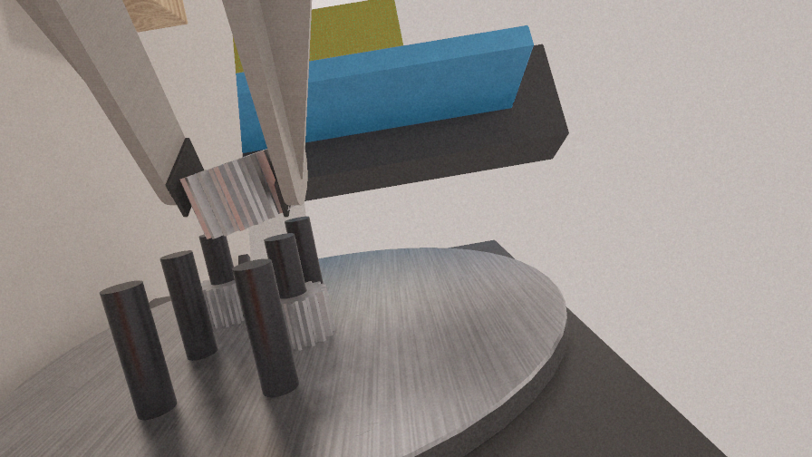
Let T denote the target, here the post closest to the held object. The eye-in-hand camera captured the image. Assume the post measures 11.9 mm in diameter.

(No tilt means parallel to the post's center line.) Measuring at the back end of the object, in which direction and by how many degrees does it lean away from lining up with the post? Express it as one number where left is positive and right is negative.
+10°

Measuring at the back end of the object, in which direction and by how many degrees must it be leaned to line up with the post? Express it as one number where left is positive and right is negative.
-10°

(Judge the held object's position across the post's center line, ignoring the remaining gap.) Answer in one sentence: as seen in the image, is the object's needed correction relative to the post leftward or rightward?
Its needed correction is leftward.
